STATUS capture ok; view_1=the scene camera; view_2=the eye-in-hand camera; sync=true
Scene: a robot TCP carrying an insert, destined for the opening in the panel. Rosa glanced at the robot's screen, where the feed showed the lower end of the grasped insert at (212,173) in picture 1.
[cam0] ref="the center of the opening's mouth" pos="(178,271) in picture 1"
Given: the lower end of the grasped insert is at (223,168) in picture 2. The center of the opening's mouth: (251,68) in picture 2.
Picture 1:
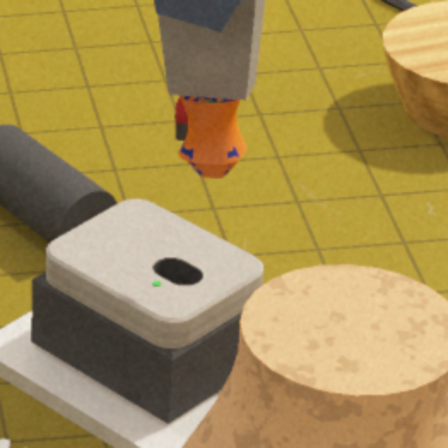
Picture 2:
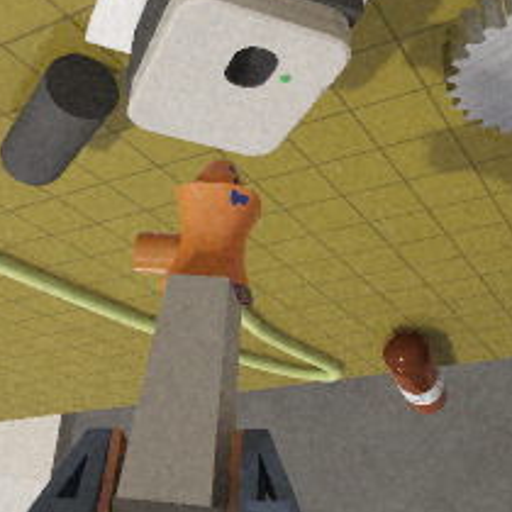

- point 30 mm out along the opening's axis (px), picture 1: (185,161)
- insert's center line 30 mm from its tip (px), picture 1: (211,50)
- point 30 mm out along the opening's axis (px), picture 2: (245,207)
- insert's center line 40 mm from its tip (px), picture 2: (189,431)
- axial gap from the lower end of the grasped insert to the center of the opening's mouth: 25.8 mm
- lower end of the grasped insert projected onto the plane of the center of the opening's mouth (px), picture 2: (231,49)
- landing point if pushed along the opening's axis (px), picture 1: (205,268)
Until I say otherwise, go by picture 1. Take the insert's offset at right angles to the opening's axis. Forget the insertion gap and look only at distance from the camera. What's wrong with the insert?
Too far from the camera.
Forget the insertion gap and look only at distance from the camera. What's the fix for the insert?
Move it toward the camera.
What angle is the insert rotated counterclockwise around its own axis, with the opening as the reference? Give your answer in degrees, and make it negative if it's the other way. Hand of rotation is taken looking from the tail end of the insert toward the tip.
27
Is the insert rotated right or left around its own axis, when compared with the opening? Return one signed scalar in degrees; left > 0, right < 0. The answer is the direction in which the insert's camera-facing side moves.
-27
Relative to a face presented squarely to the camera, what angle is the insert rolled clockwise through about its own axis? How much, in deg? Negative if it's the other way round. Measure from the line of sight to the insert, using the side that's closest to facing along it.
14
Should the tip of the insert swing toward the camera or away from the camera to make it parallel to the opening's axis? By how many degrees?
away, 5°
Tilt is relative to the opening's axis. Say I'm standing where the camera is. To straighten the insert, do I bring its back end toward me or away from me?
Toward
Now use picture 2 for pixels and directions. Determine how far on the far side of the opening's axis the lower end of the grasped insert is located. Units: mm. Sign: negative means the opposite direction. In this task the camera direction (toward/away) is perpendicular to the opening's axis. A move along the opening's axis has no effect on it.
-5.2
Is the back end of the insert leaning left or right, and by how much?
Left, 3°
